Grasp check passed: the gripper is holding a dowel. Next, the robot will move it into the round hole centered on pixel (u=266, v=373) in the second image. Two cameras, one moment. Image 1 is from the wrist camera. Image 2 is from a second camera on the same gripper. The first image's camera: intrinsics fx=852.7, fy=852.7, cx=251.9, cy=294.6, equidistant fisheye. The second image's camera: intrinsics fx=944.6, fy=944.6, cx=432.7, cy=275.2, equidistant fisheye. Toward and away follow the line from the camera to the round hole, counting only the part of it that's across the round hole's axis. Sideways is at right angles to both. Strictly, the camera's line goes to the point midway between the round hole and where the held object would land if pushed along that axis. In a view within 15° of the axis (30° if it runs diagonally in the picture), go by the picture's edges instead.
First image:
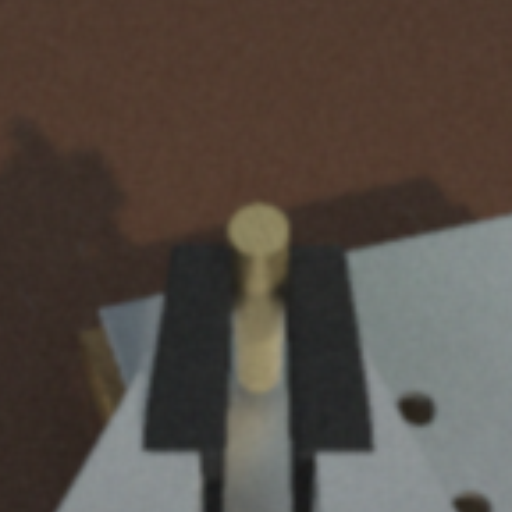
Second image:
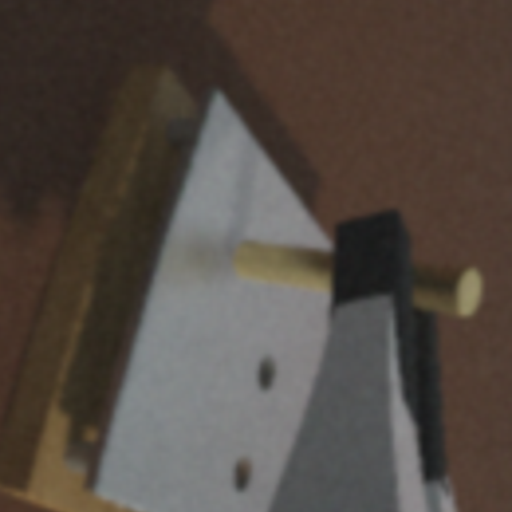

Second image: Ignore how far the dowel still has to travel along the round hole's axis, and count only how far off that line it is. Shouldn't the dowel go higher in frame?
No

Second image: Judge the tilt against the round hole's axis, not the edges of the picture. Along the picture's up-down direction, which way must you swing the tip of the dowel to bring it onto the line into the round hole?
Downward

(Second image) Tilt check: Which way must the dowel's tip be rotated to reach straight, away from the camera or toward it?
The tip must be rotated 13° toward the camera.

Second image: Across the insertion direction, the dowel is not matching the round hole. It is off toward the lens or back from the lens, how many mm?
Toward the lens, 18 mm.
